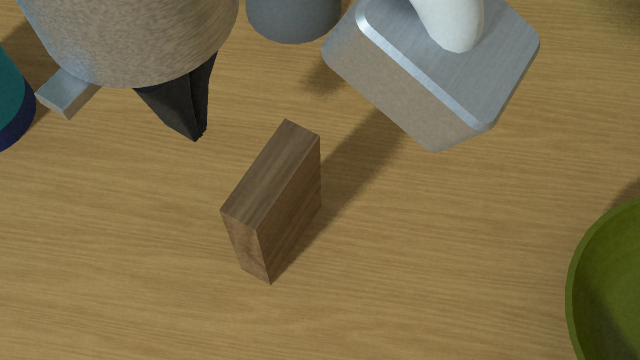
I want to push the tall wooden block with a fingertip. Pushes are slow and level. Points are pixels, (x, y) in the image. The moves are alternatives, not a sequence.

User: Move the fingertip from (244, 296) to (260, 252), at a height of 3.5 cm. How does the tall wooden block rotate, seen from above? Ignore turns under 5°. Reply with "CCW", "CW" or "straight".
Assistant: straight

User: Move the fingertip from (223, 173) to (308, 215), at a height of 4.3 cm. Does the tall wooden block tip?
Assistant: Yes.

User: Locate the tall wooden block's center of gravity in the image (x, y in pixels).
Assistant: (277, 207)

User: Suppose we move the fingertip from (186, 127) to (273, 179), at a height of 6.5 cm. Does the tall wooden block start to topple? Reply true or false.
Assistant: true

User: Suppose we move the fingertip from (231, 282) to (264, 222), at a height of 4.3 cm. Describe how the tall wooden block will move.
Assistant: It slides along with almost no turn.
